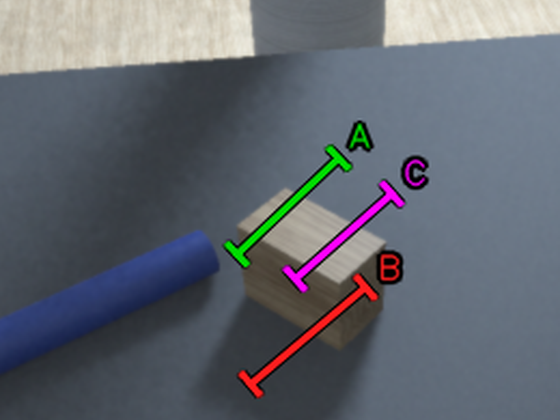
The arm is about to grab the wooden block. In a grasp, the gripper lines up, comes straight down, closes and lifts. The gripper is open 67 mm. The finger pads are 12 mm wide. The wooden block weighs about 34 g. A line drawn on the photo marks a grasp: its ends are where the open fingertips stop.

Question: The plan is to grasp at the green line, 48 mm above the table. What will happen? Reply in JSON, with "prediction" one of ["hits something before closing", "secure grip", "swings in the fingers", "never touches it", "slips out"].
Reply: {"prediction": "never touches it"}
